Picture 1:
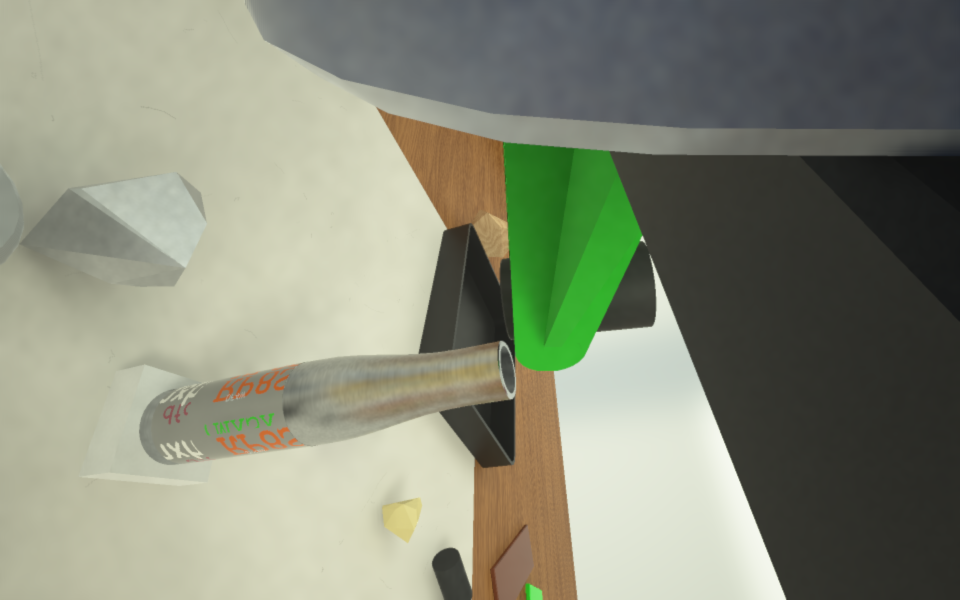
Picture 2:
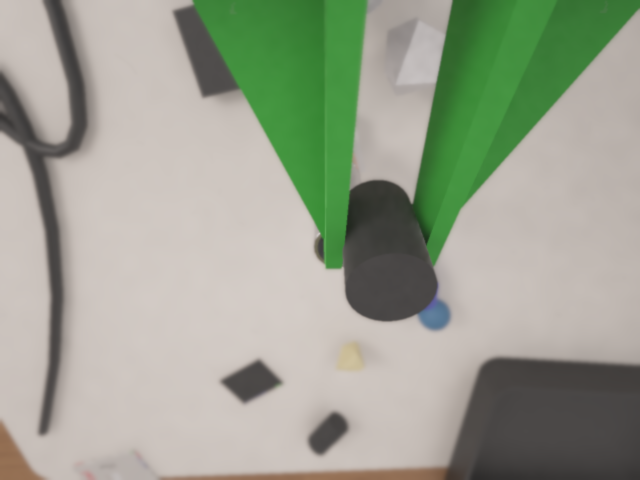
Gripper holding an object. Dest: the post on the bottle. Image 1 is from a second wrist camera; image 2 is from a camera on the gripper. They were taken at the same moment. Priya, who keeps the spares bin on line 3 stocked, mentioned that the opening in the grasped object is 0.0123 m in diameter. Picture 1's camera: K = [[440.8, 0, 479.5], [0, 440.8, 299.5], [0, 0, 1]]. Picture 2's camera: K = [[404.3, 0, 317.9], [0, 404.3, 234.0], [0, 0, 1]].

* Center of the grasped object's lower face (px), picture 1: [506, 299]
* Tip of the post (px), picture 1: [507, 369]
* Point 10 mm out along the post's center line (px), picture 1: [557, 360]
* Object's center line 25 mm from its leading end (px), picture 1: [643, 284]
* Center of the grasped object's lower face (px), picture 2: [375, 210]
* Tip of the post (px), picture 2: [337, 247]
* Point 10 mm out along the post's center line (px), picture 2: [338, 269]
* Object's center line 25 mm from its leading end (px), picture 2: [390, 288]
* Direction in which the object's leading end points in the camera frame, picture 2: [0.01, -0.57, 0.82]
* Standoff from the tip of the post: 3.2 mm
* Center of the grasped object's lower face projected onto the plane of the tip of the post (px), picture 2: [373, 204]
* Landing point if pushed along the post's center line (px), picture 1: [490, 303]
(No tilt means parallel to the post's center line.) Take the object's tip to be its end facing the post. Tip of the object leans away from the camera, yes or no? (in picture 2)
No
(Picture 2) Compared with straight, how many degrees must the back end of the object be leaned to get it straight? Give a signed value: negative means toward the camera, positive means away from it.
-9°
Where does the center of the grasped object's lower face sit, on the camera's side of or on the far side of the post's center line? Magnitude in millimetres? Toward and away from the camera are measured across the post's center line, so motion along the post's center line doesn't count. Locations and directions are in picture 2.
Camera's side, 9.5 mm
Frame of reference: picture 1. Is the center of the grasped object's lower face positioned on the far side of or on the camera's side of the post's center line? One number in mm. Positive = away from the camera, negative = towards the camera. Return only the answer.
-3.5
